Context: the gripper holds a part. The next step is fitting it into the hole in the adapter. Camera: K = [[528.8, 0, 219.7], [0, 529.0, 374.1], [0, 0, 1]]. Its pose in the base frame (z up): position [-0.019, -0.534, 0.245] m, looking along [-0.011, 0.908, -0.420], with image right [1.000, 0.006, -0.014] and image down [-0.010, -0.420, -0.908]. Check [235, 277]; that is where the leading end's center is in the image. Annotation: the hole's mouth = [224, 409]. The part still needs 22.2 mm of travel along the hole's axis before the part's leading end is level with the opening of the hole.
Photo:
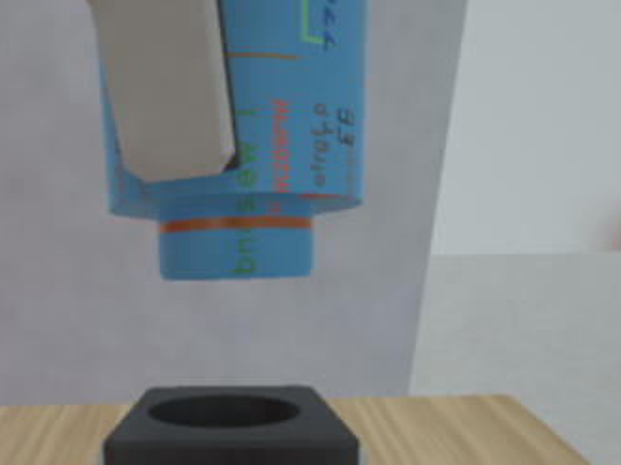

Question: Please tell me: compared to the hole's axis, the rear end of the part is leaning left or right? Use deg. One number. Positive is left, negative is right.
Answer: 1
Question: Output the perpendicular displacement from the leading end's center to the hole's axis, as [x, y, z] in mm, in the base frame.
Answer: [-2.1, 2.3, -0.7]
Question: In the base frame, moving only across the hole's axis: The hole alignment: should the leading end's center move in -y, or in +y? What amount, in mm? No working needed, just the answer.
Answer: +y, 2.3 mm
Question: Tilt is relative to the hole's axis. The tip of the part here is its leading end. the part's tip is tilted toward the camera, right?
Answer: no
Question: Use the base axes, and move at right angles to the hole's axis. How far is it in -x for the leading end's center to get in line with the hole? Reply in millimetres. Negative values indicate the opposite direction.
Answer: 2.1
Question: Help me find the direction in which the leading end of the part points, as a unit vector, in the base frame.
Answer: [0.02, -0.23, -0.97]
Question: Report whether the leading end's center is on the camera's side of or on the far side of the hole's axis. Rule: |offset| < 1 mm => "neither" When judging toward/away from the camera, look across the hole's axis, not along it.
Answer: camera's side
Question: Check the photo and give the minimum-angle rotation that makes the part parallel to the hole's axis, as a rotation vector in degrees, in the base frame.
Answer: [-3, 1, 0]
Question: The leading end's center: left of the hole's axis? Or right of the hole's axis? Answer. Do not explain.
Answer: right
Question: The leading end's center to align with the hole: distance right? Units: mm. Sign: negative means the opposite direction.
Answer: -2.1
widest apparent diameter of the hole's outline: 154 px
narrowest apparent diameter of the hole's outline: 33 px
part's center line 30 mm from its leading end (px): [231, 75]
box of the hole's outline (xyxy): [147, 394, 301, 428]
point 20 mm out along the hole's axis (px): [223, 291]
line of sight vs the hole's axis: 78°
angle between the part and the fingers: 17°
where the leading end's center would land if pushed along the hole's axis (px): [236, 412]
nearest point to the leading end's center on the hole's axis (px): [222, 278]
